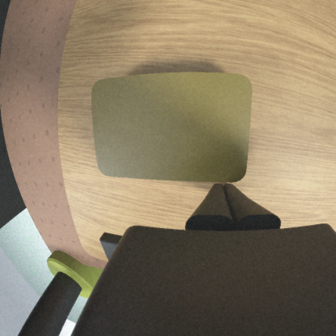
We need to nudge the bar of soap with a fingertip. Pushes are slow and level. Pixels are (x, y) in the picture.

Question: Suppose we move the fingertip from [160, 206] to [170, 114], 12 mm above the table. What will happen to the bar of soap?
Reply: It slides along with almost no turn.
